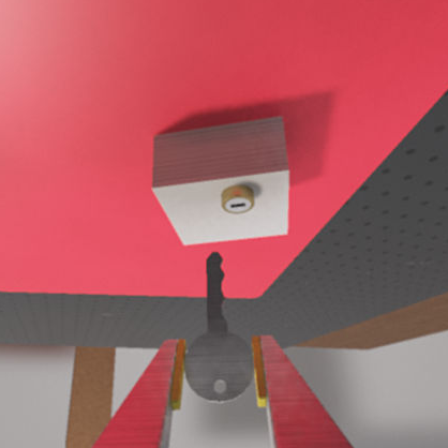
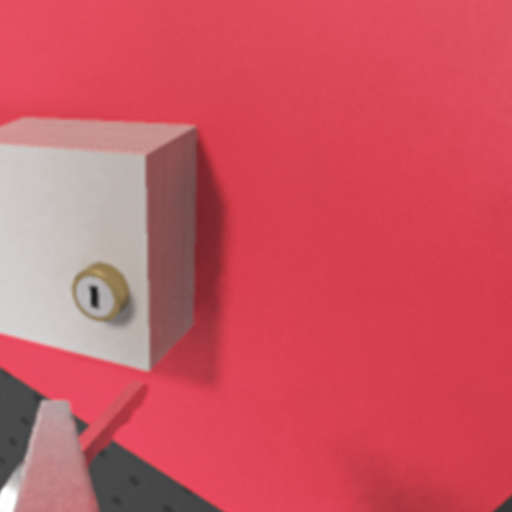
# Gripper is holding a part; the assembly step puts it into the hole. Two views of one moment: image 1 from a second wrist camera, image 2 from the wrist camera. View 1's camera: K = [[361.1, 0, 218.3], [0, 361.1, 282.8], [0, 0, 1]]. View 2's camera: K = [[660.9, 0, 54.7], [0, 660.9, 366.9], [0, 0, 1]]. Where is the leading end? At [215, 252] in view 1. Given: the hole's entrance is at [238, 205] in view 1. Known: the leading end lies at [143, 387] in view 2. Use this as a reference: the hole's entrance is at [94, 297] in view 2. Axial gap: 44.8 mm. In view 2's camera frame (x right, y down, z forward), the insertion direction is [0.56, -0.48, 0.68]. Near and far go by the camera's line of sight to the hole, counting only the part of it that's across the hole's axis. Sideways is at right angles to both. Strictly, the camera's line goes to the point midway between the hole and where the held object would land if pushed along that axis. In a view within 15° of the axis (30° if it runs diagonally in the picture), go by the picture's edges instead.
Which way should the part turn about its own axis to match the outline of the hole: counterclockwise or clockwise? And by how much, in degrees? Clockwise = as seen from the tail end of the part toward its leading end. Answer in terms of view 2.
6° counterclockwise

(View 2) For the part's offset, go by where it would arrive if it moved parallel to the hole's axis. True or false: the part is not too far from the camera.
True

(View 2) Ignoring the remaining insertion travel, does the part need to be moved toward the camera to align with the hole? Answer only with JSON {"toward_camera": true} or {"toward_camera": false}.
{"toward_camera": false}

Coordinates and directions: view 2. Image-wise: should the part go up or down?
Up

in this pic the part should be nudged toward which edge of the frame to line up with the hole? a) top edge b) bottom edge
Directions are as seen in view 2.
a
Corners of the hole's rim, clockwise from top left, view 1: [230, 204], [245, 202], [245, 206], [231, 207]
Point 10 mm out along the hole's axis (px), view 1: [239, 222]
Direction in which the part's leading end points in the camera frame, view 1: [-0.04, -0.93, 0.37]
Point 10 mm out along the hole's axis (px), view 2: [76, 311]
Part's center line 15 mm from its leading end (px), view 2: [109, 425]
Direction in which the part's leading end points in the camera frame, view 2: [0.54, -0.49, 0.68]
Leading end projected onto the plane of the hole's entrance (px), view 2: [222, 302]
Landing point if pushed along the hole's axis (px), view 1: [211, 154]

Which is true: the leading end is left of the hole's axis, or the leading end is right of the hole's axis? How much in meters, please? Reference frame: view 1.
0.011 m left

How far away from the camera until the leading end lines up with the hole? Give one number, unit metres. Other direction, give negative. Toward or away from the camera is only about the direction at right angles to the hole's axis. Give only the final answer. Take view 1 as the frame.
0.039

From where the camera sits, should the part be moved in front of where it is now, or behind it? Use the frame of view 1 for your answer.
behind
